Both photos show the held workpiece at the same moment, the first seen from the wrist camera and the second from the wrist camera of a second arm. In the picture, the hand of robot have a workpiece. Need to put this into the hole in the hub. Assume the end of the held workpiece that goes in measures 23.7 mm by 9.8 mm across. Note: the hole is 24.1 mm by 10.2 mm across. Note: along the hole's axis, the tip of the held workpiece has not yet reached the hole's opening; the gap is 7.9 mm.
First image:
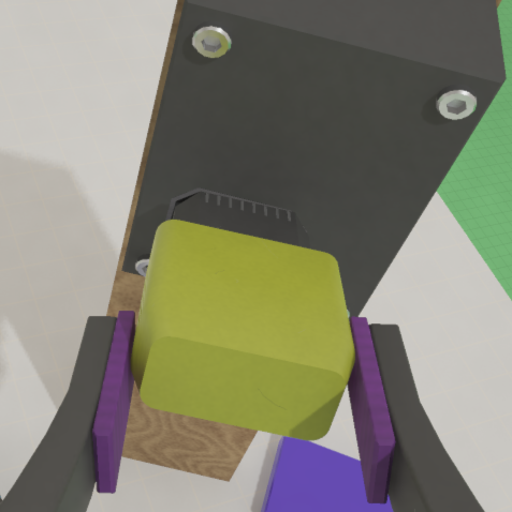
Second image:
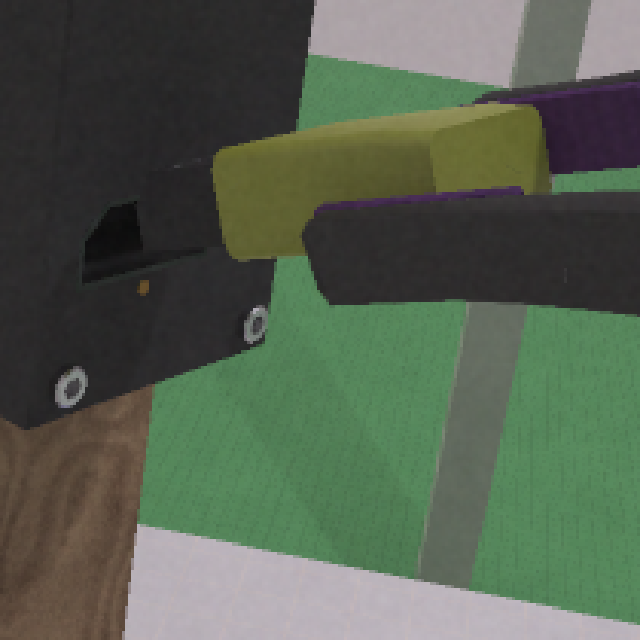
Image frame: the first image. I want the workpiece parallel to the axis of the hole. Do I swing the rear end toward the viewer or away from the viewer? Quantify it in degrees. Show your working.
If it were straight, the workpiece would be seen about 49° from end-on
It's seen about 28° from end-on
Its rear end leans 49 - 28 = 21° toward the viewer, so its tip points away from the viewer
=> away, 21 degrees

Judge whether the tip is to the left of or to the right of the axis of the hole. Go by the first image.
right

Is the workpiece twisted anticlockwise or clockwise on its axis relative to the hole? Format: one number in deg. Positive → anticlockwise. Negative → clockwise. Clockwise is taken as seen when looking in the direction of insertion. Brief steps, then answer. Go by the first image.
Across its tip, its midline runs from [174, 210] to [307, 240]
Matched to the hole, that would run from [174, 209] to [306, 241]
So it's rolled about 1° anticlockwise
=> 1

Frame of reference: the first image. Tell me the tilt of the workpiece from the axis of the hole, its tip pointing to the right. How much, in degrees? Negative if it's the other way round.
-4

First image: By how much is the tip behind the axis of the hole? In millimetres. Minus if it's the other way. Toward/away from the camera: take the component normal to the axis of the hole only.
-7.6

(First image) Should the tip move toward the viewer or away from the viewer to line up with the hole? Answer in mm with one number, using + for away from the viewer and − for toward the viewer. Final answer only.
7.6
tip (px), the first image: [240, 225]
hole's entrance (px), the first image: [237, 219]
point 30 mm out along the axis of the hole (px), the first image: [217, 355]
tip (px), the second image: [197, 197]
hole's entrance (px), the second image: [148, 232]
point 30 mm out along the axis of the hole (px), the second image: [322, 306]
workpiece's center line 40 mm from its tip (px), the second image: [454, 172]
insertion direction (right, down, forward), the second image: [-0.79, -0.32, 0.53]
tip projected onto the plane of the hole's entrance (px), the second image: [153, 180]
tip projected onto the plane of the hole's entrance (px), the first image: [245, 192]

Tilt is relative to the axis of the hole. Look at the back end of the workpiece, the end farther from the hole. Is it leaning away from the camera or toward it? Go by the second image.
Toward it

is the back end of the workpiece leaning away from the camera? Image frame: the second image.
no
